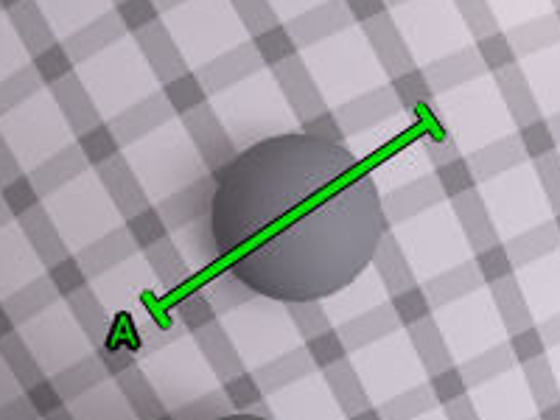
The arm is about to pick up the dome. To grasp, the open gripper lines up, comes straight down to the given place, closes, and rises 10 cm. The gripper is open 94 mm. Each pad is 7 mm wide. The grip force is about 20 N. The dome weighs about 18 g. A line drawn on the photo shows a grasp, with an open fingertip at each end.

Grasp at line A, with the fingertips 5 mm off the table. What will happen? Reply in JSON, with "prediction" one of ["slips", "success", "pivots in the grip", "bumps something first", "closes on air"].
{"prediction": "success"}
